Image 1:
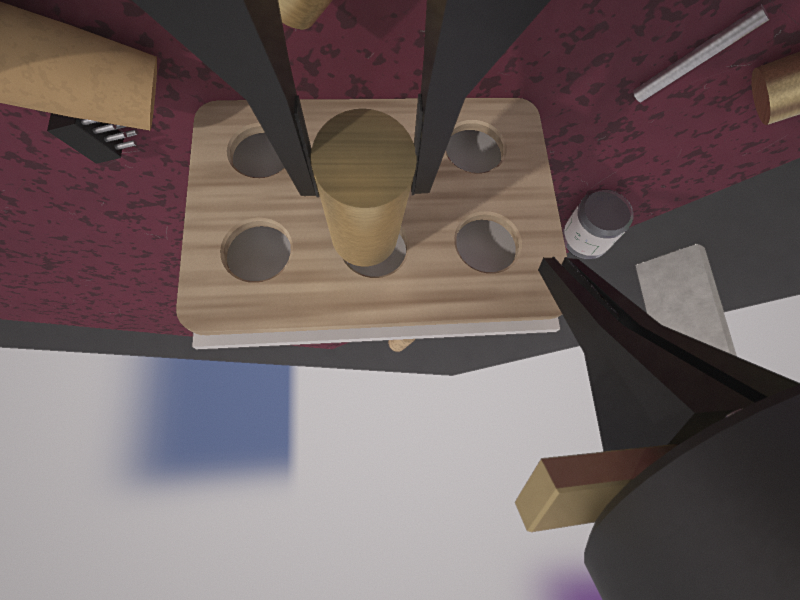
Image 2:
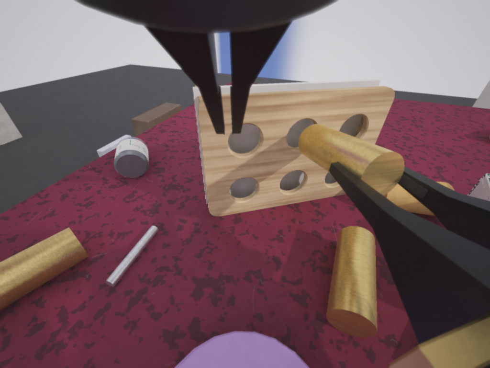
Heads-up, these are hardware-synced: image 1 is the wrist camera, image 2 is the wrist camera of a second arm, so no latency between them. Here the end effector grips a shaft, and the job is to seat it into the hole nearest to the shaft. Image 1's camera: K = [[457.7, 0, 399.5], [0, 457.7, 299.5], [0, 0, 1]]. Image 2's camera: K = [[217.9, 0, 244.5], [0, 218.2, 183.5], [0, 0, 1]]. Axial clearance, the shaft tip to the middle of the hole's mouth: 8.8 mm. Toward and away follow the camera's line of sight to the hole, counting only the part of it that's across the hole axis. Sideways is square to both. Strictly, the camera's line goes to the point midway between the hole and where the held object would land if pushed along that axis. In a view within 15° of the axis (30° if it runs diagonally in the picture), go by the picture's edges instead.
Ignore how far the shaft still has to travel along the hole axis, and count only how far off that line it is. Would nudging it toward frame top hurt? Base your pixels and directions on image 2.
Yes

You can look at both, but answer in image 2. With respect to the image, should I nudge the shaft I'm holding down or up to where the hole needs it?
down

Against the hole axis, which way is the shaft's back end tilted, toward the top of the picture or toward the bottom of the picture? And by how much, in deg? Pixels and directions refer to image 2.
Up, 8 deg

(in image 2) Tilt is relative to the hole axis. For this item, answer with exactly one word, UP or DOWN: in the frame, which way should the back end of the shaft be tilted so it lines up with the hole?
DOWN

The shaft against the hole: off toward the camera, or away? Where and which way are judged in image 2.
away

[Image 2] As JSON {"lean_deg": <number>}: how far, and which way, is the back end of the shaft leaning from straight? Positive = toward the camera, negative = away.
{"lean_deg": 7}

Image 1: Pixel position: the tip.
[364, 233]

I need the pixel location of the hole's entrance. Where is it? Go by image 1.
[374, 245]

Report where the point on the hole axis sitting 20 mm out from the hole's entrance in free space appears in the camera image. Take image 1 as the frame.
[375, 217]

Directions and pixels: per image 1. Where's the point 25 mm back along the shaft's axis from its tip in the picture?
[364, 208]

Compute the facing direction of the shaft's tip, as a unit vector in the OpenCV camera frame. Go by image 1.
[-0.07, 0.14, 0.99]

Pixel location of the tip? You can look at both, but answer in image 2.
[313, 141]

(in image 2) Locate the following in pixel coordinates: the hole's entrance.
[302, 135]

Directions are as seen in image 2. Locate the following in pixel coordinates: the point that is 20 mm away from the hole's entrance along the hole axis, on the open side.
[318, 149]

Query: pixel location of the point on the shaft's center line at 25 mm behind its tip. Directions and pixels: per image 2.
[337, 153]

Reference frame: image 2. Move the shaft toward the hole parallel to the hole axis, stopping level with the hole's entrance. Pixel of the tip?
[307, 135]

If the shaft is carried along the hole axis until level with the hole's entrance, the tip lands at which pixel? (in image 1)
[365, 245]
